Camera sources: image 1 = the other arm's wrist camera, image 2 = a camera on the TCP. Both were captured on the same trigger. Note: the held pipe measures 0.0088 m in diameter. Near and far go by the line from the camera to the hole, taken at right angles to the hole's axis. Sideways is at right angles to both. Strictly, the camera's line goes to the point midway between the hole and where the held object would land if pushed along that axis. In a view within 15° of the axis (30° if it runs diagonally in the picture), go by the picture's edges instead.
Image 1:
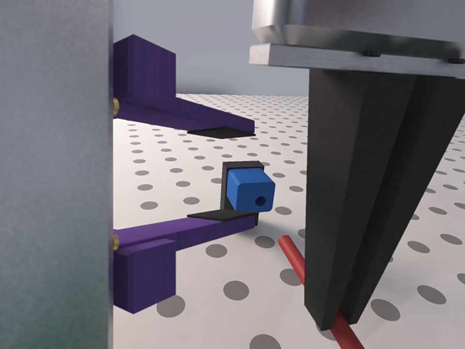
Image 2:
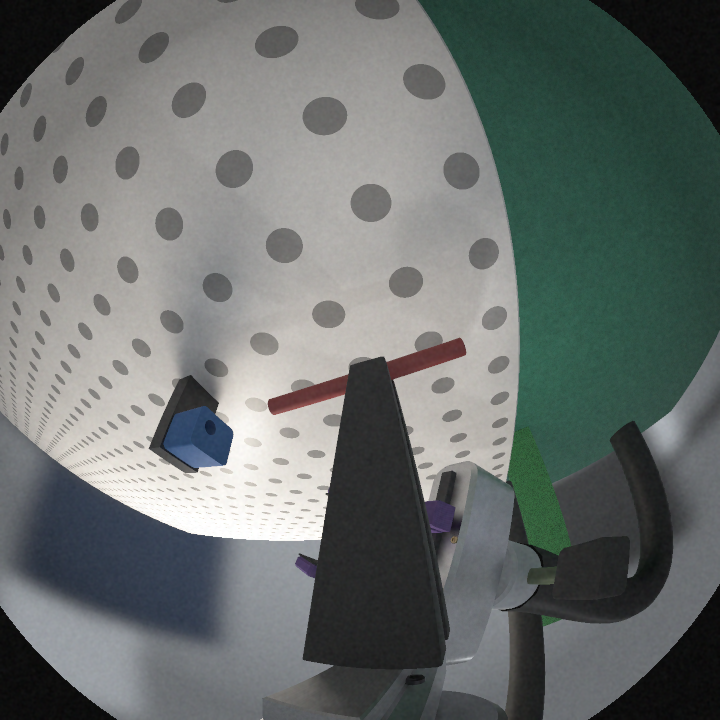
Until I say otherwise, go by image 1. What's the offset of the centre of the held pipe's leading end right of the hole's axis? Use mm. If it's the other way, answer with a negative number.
-3.0

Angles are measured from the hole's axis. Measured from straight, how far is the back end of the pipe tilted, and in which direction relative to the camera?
2°, away from the camera

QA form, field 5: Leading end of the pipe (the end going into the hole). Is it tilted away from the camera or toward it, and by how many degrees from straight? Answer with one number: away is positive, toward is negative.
-2°

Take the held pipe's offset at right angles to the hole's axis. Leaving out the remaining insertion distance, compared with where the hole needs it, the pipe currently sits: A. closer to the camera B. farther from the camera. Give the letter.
B

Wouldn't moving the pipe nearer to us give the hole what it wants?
Yes

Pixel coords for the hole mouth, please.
(260, 201)

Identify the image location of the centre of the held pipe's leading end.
(284, 240)

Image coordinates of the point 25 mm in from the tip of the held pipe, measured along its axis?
(301, 267)

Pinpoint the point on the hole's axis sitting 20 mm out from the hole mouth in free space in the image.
(270, 214)

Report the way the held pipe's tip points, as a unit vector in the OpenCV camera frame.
[-0.25, -0.44, 0.86]

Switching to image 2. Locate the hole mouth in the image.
(210, 427)

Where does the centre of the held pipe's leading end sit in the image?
(272, 407)

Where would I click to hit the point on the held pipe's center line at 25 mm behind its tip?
(314, 394)

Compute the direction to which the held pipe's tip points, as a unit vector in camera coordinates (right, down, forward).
[-0.94, 0.31, 0.16]

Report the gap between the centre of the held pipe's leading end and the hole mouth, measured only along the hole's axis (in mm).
45.5

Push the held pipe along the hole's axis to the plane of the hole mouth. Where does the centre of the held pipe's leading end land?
(212, 421)

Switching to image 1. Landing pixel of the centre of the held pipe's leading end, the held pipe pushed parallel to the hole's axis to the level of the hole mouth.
(259, 206)
